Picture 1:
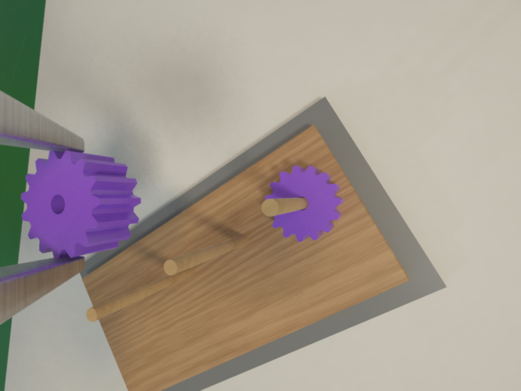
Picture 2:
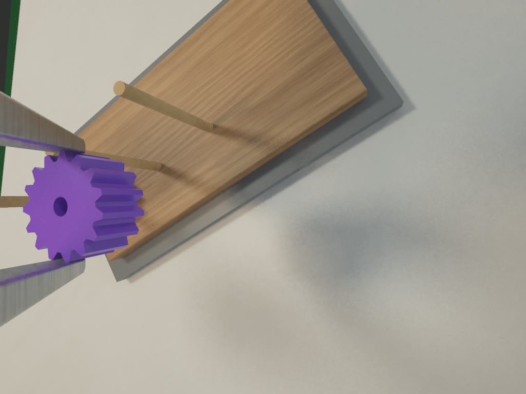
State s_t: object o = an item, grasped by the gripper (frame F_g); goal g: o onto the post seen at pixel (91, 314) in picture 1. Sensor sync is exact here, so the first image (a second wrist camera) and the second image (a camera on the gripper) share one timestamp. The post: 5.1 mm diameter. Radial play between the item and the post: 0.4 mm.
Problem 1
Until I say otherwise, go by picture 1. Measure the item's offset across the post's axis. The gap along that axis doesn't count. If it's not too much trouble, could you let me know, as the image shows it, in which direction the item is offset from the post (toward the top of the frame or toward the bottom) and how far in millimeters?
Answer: Toward the top of the frame, 37.7 mm
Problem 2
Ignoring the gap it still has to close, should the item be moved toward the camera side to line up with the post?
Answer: No
